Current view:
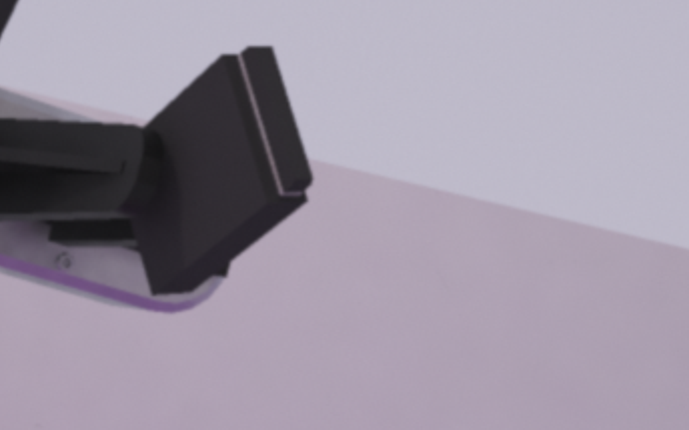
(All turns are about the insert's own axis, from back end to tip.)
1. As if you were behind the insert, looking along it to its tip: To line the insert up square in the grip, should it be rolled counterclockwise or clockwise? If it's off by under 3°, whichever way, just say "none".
Counterclockwise

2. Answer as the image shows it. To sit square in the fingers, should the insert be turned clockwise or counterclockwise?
Clockwise

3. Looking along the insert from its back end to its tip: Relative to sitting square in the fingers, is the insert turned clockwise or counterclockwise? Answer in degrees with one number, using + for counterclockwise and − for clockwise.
-20.4

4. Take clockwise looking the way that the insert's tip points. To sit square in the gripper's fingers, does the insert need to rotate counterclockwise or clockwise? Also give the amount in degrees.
Counterclockwise, 20.4°

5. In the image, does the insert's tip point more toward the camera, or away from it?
Toward
